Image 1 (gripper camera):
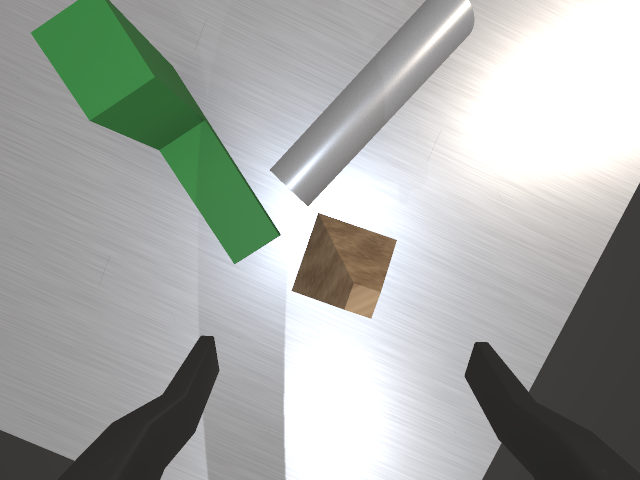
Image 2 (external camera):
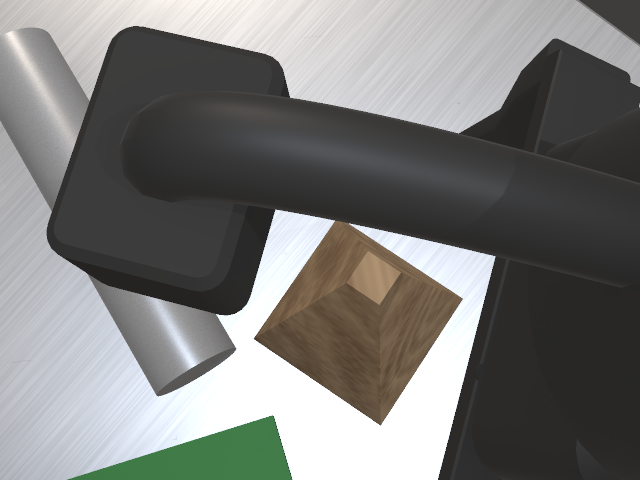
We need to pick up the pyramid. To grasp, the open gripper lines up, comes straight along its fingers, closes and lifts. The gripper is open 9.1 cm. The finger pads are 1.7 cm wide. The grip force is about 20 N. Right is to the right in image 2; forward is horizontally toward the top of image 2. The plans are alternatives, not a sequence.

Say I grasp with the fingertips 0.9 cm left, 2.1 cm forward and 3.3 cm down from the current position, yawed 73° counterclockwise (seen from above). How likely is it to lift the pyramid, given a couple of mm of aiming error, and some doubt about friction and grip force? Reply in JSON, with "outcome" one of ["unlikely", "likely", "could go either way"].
{"outcome": "likely"}

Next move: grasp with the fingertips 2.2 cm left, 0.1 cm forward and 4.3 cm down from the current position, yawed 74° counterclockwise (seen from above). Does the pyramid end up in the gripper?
Yes.

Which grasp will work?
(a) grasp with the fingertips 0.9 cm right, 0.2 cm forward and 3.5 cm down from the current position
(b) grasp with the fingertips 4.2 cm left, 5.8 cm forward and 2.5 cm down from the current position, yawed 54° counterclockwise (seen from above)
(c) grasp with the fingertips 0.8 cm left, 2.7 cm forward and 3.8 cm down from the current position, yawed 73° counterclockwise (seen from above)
(c)

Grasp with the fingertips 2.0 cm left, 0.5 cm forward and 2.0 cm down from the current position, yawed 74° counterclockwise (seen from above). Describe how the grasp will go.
It's held firmly, and lifts cleanly.

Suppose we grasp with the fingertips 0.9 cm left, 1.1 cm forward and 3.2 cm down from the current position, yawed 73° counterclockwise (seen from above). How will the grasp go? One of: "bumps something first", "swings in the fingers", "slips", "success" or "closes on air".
success

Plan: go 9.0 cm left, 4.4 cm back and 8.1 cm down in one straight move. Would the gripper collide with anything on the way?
Yes

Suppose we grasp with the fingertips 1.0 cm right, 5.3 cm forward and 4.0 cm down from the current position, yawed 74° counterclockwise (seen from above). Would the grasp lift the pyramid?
No.

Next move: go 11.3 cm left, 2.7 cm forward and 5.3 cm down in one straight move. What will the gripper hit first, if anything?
Nothing
